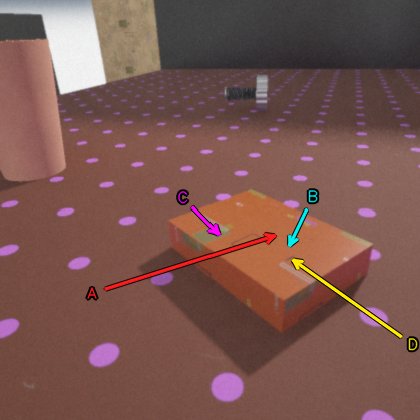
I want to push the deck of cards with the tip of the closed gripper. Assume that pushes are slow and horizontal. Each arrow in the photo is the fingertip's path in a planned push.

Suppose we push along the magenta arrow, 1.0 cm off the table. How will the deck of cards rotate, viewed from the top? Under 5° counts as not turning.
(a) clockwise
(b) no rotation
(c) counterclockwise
c
